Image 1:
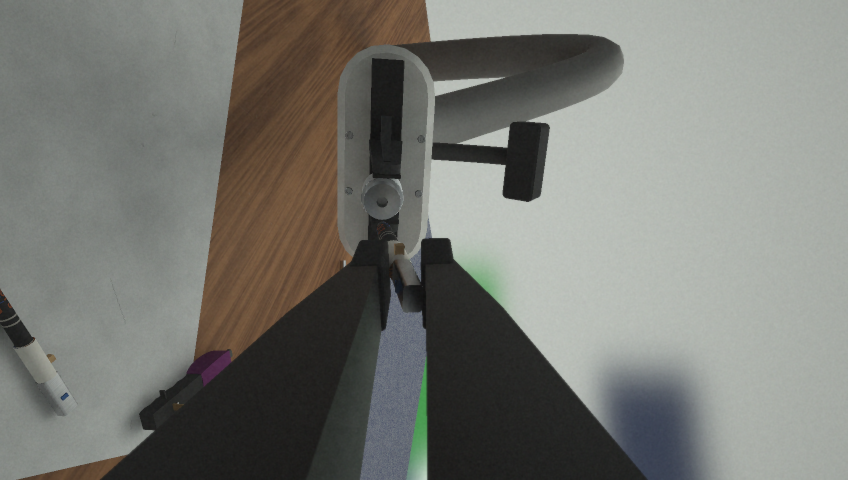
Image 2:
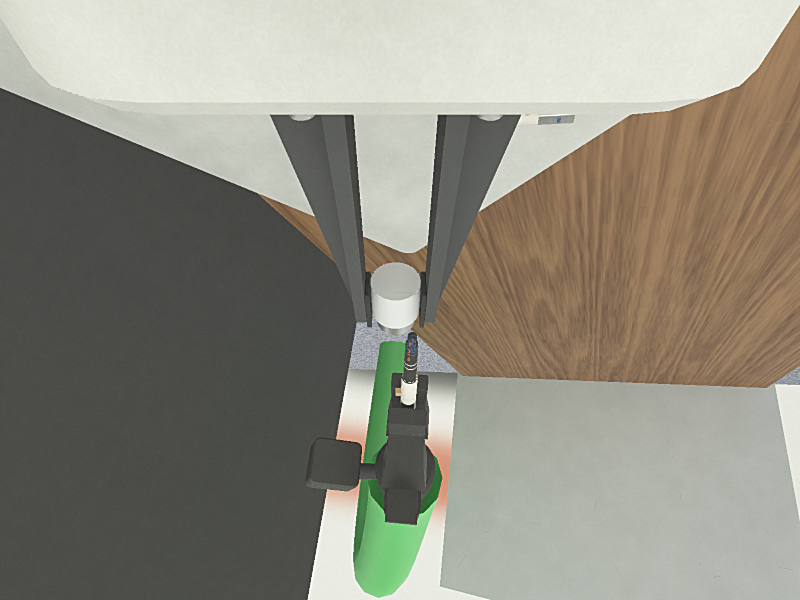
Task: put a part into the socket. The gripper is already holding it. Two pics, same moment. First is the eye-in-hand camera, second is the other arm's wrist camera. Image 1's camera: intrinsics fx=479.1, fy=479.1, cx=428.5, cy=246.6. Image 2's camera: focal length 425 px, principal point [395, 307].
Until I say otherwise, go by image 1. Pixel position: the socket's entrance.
[382, 202]
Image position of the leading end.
[382, 226]
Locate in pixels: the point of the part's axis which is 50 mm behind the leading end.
[400, 269]
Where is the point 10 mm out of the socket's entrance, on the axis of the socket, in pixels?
[382, 207]
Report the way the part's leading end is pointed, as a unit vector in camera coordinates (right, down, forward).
[-0.20, -0.30, 0.93]
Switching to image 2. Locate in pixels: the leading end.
[412, 335]
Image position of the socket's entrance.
[395, 318]
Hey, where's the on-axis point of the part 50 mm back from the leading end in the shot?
[408, 396]
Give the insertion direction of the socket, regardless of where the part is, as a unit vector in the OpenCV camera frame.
[0.00, -0.59, -0.81]
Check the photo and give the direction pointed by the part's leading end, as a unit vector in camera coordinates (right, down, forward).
[0.01, -0.68, -0.74]
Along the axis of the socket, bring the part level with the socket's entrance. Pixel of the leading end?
[413, 319]
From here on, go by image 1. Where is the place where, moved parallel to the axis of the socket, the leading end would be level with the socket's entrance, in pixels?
[382, 218]
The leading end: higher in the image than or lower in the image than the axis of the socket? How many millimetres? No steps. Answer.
Lower, 7 mm
